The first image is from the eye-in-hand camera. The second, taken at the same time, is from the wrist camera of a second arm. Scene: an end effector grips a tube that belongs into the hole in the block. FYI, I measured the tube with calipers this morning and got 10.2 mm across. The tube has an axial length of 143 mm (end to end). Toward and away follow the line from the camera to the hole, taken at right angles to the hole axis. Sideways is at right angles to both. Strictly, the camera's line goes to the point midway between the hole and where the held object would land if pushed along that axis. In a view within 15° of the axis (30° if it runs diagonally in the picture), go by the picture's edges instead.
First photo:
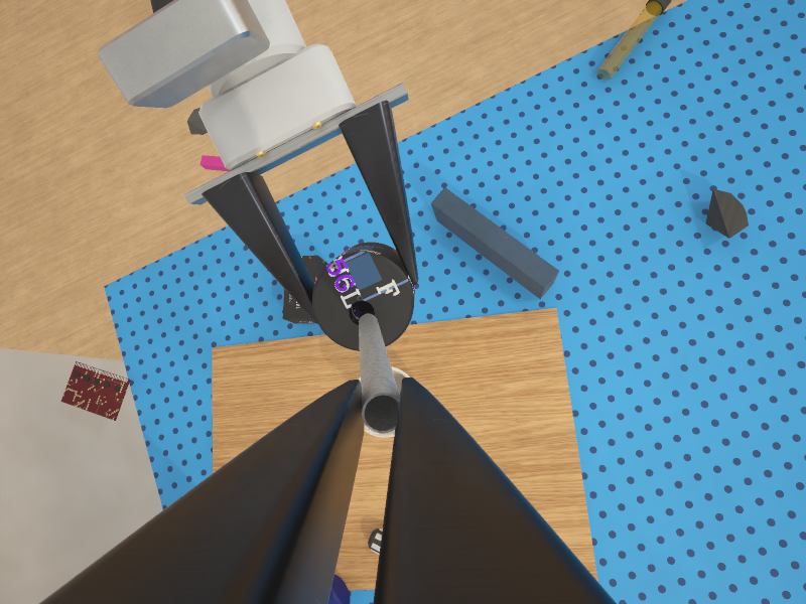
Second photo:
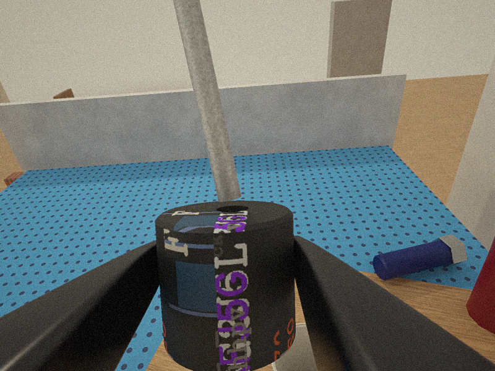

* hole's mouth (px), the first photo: (361, 313)
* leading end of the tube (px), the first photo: (368, 323)
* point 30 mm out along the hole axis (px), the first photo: (354, 328)
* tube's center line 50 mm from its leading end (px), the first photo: (371, 341)
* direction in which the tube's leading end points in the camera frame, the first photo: [-0.09, -0.11, 0.99]
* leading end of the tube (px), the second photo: (229, 198)
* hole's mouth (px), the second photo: (232, 208)
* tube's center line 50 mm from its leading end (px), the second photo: (203, 80)
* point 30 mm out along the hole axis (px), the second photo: (229, 135)
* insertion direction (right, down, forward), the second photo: [0.04, 0.99, 0.12]
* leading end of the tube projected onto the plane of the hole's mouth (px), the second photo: (230, 206)
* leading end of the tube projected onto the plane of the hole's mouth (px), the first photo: (368, 321)
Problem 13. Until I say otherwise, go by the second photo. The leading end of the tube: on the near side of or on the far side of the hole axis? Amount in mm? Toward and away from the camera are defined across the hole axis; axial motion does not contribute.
far side, 5.7 mm
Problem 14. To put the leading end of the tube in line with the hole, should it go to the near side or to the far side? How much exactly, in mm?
near side, 5.7 mm
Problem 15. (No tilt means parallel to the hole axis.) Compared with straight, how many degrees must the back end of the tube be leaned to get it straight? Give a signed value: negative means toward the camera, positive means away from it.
+2°
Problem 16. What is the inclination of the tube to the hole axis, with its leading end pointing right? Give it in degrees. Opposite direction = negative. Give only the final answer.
10
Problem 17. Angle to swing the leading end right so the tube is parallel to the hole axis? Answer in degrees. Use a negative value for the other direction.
-10
